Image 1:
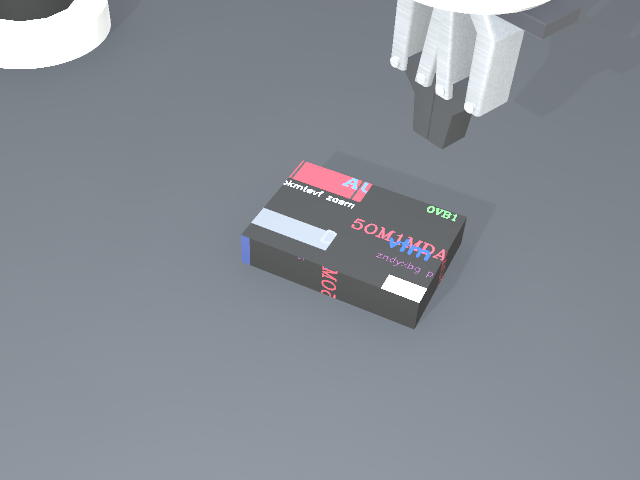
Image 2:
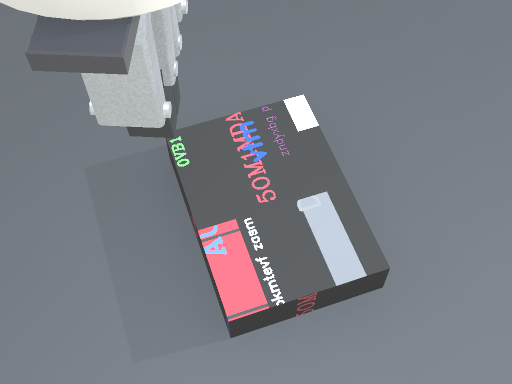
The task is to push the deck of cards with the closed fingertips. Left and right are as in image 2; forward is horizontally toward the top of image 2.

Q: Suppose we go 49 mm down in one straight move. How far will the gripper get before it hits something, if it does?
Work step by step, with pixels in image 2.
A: Path of the gripper's tip: [155, 116] to [172, 194]
Height above the table: 52 mm to 4 mm
After 37 mm, a finger hits the deck of cards at [187, 179].
Answer: About 37 mm
